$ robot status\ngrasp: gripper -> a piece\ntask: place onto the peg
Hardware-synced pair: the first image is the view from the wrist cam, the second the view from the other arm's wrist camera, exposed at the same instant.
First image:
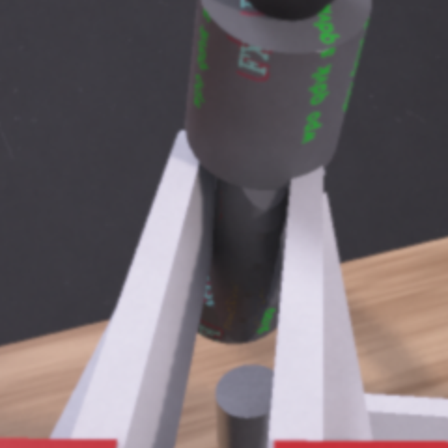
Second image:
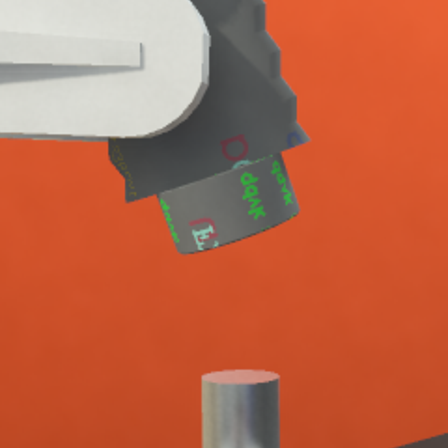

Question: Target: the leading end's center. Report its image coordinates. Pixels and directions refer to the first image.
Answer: [233, 289]
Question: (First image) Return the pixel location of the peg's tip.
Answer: [249, 390]
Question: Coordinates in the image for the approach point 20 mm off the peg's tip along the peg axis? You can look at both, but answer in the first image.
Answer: [247, 292]
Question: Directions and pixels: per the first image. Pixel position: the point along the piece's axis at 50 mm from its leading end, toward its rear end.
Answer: [273, 66]
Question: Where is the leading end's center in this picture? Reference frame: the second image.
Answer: [239, 232]
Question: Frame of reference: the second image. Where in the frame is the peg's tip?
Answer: [240, 376]
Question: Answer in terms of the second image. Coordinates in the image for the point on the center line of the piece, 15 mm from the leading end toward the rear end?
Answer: [203, 131]
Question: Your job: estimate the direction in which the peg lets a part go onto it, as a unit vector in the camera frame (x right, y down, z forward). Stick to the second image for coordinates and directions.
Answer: [0.00, 0.99, 0.12]
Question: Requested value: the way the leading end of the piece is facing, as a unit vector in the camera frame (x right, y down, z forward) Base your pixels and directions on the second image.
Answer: [0.31, 0.92, 0.23]
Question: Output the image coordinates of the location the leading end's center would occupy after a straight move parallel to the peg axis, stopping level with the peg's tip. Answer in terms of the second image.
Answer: [241, 373]
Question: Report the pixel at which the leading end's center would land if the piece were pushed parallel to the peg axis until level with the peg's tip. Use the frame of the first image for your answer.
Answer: [236, 391]
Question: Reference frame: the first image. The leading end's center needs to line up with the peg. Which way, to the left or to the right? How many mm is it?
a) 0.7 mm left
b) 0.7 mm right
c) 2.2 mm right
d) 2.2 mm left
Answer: c
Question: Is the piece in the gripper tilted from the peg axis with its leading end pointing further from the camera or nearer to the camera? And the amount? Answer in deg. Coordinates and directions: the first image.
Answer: further, 18.5°
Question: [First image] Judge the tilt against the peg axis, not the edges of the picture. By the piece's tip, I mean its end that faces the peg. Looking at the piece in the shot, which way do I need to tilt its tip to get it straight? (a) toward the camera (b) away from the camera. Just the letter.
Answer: a
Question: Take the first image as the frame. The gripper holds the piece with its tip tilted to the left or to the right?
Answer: The tip is tilted to the left.
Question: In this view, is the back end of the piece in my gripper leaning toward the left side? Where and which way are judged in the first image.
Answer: No
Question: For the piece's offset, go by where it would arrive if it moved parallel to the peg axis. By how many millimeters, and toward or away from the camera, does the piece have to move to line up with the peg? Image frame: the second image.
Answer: 2.2 mm toward the camera.
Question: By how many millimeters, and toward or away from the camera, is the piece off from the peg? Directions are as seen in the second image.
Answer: 2.2 mm away from the camera.
